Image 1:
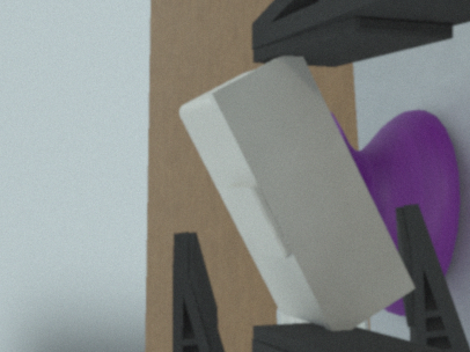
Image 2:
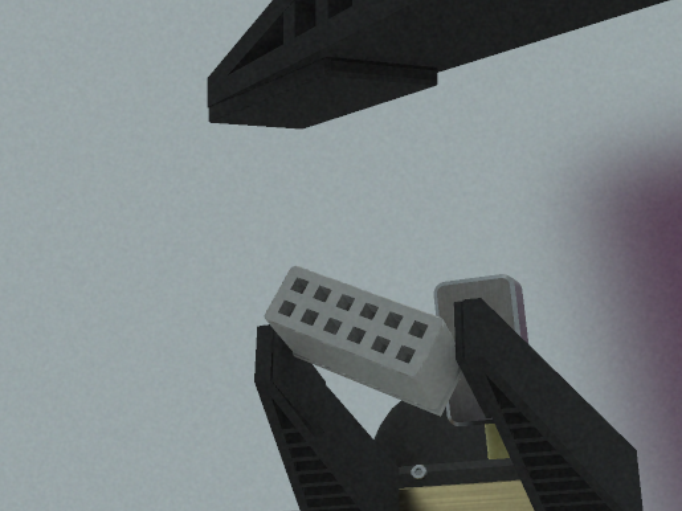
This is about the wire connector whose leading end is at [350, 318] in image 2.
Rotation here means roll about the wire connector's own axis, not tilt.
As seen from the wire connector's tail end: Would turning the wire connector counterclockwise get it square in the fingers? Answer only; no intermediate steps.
No
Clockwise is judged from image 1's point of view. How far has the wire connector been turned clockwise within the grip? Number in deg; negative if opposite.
-28
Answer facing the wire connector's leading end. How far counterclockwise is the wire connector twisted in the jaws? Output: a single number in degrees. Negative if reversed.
-28
